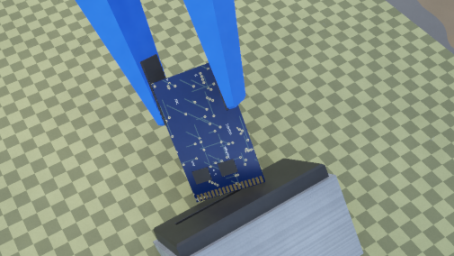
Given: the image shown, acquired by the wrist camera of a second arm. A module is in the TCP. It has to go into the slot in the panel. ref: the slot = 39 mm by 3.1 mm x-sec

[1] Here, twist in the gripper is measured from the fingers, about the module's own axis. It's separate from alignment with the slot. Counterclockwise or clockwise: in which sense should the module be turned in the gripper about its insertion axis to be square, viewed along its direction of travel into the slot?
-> Clockwise

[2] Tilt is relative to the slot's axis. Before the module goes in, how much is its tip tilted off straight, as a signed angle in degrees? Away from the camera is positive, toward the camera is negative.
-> +3°

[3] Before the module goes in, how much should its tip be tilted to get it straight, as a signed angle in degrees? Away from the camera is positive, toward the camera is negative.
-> -3°

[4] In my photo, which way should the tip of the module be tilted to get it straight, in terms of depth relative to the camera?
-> Toward the camera

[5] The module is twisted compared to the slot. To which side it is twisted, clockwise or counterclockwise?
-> Clockwise

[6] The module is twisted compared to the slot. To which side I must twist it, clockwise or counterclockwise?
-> Counterclockwise

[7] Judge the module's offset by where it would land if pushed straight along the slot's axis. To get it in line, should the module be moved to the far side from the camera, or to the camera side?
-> To the camera side, 5.4 mm.

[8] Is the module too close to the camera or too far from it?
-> Too far

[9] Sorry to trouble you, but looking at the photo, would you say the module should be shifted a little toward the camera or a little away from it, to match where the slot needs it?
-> toward

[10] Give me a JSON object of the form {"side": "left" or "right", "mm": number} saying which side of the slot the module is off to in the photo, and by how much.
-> {"side": "right", "mm": 13.0}

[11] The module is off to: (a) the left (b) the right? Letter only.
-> b
